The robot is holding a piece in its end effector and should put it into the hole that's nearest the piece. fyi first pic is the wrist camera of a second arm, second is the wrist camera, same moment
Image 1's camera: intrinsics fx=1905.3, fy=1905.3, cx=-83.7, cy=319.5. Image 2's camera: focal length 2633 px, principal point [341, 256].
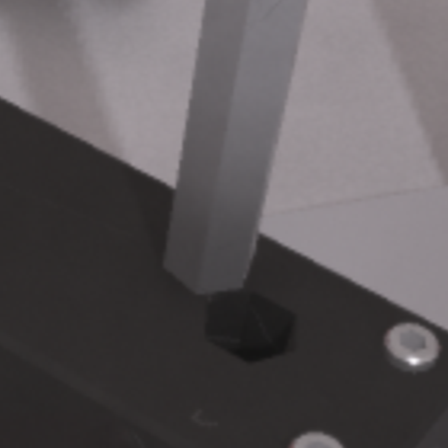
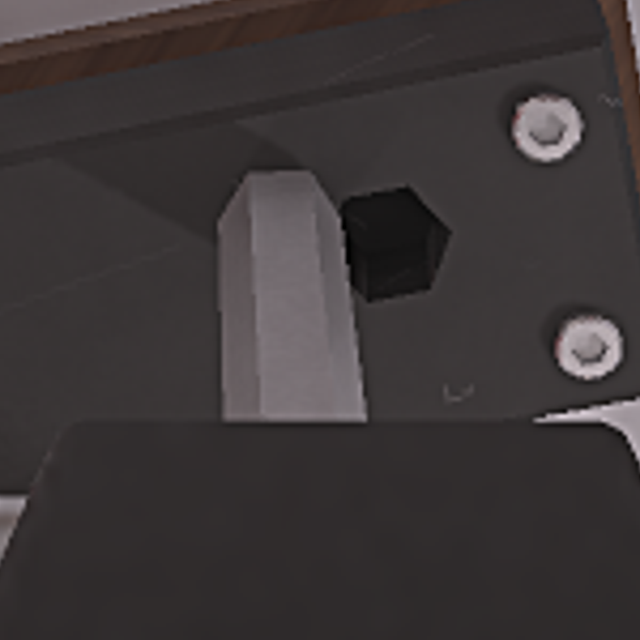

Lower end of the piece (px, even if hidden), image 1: [207, 263]
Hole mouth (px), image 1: [250, 326]
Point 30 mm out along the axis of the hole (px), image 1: [314, 61]
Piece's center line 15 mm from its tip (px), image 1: [228, 152]
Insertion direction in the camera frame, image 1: [-0.04, 0.69, 0.72]
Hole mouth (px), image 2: [387, 244]
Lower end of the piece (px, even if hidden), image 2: [279, 217]
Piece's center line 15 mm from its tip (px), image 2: [287, 314]
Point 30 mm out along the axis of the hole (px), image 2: [395, 415]
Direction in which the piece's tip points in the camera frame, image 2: [-0.05, -0.43, 0.90]
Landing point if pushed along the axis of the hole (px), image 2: [279, 214]
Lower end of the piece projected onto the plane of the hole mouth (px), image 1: [207, 268]

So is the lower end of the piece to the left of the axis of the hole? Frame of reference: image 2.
Yes

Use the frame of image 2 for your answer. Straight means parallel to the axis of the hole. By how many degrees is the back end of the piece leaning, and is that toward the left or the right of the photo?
3°, toward the right.

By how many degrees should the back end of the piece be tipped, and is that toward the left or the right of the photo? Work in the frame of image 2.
3°, toward the left.

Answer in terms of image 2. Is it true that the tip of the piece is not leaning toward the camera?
No

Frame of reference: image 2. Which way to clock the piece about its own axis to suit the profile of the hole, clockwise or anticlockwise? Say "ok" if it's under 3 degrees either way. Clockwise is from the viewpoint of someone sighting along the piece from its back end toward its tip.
Anticlockwise

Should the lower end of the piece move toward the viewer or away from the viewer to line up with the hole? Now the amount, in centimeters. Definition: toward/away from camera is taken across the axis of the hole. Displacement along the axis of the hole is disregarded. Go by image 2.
0.22 cm away

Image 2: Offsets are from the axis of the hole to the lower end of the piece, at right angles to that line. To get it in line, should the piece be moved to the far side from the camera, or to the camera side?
To the far side from the camera, 2.2 mm.

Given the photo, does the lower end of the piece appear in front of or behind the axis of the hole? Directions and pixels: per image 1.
Behind

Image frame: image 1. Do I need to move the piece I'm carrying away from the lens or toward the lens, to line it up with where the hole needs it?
I need to move it toward the lens.

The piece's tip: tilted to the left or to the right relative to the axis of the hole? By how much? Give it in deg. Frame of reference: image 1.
1 degree right
